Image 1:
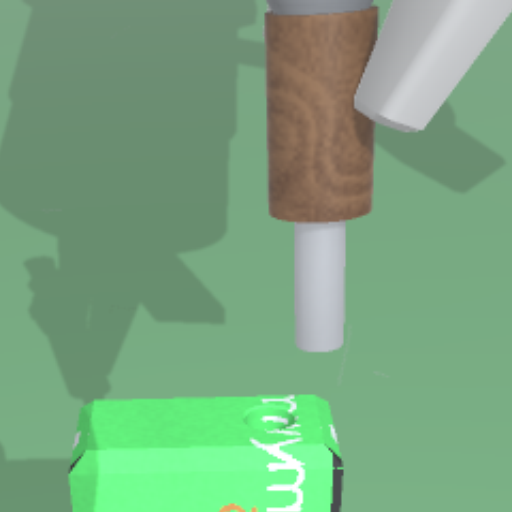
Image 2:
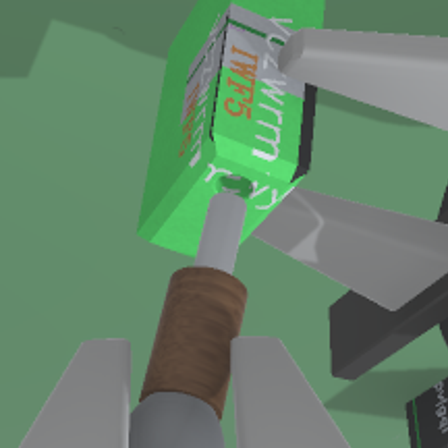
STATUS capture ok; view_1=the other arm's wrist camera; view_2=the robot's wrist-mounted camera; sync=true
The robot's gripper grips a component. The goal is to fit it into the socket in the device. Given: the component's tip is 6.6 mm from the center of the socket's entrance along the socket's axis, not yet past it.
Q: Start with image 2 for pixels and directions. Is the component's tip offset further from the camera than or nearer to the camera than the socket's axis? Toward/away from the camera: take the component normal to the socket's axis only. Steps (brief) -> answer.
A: Image 2: leading end at (228, 203), socket at (233, 188)
Image 1: leading end at (319, 344), socket at (269, 417)
Let g be the gap along the axis, d the offset away from image 2's camera, and s the offset to the right in image 2
s ≈ -0.4 mm
In image 2 it looks 1.9 mm out along the axis: 0.8 g + 0.61 d = 1.9
In image 1 it looks 4.7 mm across the axis (right is positive): -0.9 d + 0.43 s = 4.7
Solving: g = 6.5 mm, d = -5.4 mm
Final answer: nearer
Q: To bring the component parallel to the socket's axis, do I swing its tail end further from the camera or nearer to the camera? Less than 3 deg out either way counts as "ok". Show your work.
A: If it were straight, the component would be seen about 54° from end-on
It's seen about 54° from end-on
Its tail end leans 54 - 54 = 0°
Final answer: ok
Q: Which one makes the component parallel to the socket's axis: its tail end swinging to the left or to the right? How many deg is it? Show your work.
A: Leading end at (228, 203)
30 mm back along its center line: (178, 419)
If it were straight, that would be at (199, 422)
The difference has a component of 22.1 px to the left
At about 9.0 px/mm, that's 22.1 / 9.0 = 2.5 mm
Its tail end leans asin(2.5 / 30) = 5° that way, so its leading end points to the right
Final answer: right, 5 deg
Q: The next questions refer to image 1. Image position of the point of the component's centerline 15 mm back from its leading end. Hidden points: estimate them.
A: (320, 183)
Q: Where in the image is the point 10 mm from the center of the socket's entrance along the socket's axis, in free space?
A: (271, 321)
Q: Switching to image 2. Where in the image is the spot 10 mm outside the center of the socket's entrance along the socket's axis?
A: (225, 251)
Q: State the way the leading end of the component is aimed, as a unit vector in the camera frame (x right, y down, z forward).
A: [0.21, -0.87, 0.44]
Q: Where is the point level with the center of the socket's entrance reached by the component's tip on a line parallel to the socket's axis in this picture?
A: (233, 161)
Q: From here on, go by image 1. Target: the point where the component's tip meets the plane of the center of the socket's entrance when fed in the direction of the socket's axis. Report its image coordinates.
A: (316, 405)
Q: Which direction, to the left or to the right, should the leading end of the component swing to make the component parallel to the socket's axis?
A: left
